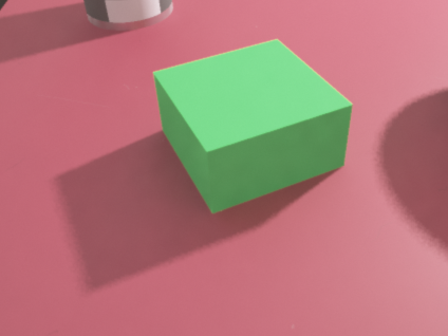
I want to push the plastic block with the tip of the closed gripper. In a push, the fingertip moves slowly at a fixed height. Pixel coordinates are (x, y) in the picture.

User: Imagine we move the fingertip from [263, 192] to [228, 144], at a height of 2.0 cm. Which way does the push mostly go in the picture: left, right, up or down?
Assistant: up

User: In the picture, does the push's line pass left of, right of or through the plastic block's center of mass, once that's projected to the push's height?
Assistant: Left of it

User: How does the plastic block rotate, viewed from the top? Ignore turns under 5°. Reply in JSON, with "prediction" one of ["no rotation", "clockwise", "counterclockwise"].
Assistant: {"prediction": "clockwise"}
